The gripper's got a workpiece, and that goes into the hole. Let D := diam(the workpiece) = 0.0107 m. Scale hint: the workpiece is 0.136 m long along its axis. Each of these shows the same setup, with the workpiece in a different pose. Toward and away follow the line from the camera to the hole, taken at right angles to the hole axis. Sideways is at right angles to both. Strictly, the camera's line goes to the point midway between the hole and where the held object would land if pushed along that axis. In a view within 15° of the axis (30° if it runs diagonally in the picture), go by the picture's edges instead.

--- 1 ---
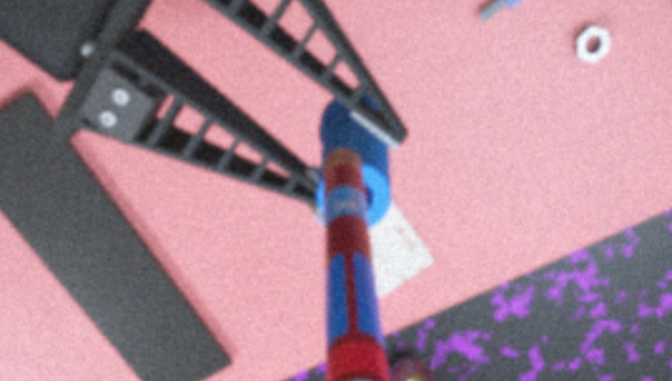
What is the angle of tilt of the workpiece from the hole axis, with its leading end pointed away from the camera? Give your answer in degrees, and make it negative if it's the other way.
6.2
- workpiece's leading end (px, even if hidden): (342, 166)
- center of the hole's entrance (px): (354, 198)
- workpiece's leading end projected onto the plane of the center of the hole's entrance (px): (342, 164)
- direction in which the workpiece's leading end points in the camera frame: [-0.02, -0.56, 0.83]

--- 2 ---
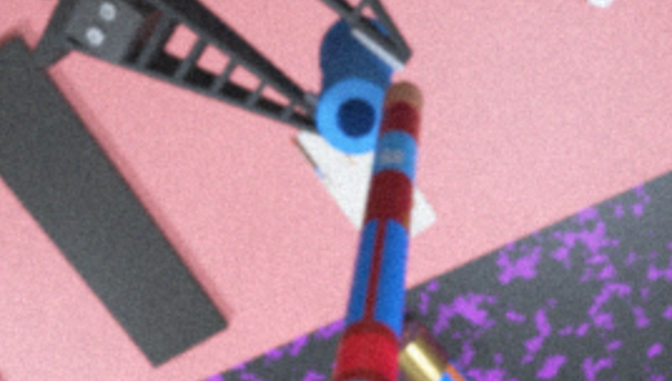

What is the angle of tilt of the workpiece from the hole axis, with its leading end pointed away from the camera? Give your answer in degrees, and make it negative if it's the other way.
-2.2
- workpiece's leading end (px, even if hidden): (403, 99)
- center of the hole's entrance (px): (355, 118)
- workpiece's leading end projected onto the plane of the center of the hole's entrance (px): (403, 97)
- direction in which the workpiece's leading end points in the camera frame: [0.11, -0.68, 0.73]

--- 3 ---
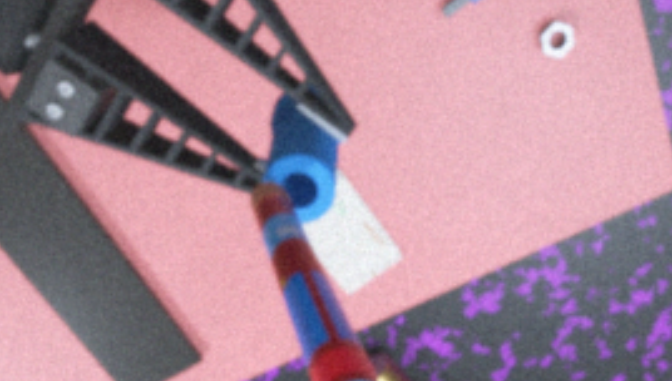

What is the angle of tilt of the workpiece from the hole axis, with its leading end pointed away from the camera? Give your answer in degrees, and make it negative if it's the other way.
12.1
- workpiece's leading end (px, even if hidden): (268, 199)
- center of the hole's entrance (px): (299, 190)
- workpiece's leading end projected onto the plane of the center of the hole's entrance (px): (270, 190)
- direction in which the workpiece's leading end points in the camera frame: [-0.19, -0.49, 0.85]

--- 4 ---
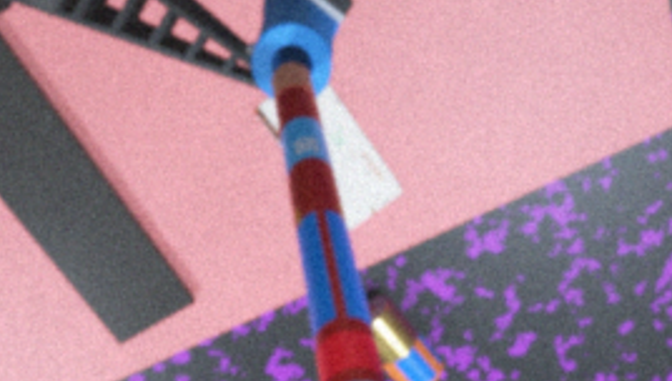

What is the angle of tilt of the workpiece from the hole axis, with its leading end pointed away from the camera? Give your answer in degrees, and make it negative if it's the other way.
-2.9
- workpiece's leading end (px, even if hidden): (291, 81)
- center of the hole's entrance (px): (291, 66)
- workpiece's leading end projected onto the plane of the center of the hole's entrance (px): (293, 71)
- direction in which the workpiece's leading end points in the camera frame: [-0.13, -0.70, 0.70]

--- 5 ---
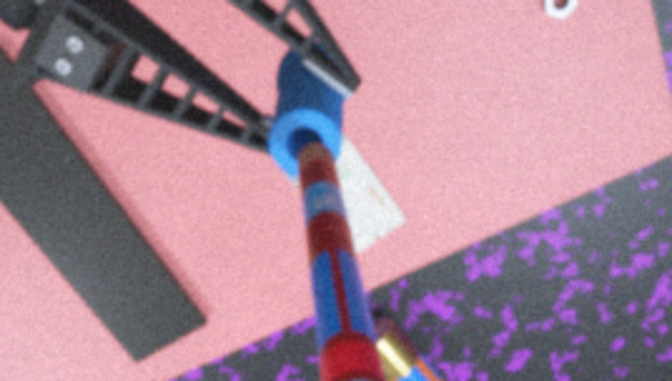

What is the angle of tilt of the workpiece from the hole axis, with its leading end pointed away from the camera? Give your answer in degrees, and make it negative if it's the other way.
7.6
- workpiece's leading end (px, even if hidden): (315, 161)
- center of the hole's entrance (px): (305, 145)
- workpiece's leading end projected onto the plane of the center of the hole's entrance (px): (318, 138)
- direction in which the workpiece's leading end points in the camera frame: [-0.08, -0.57, 0.82]

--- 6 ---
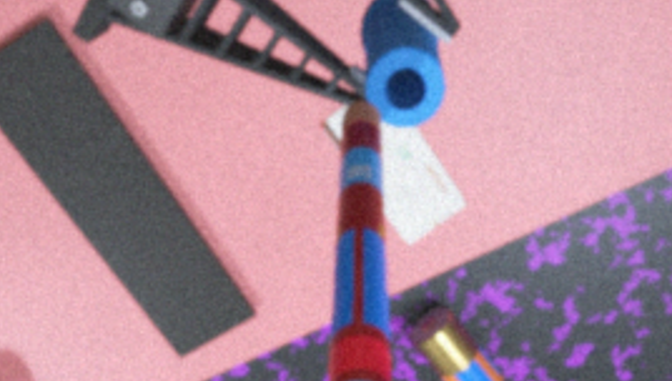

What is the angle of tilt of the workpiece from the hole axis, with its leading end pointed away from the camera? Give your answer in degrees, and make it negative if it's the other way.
0.0
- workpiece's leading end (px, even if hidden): (361, 119)
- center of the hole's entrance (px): (405, 89)
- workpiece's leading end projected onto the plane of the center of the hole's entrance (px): (361, 116)
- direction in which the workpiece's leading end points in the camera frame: [0.02, -0.65, 0.76]

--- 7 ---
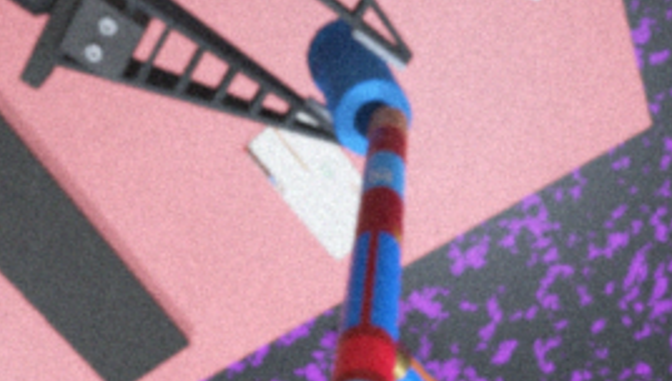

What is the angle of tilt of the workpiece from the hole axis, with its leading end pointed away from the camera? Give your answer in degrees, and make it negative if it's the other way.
6.5
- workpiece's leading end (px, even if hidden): (389, 124)
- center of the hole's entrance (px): (373, 120)
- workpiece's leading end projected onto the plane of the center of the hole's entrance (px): (388, 122)
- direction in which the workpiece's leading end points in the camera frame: [0.08, -0.64, 0.77]

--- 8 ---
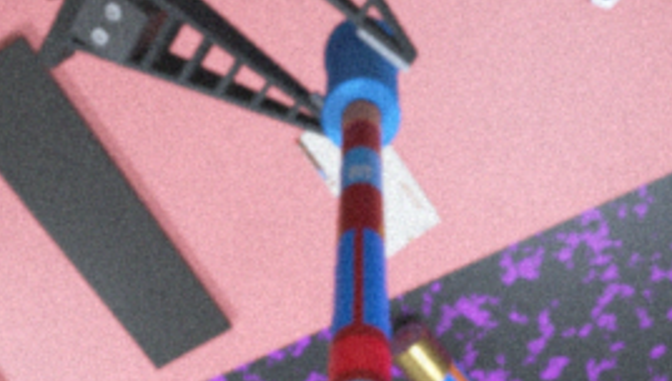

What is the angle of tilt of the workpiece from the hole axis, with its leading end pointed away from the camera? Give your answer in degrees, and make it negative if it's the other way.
0.0
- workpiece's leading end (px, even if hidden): (361, 119)
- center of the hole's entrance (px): (361, 118)
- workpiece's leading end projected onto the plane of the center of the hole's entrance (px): (361, 118)
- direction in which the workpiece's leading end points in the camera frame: [0.02, -0.65, 0.76]
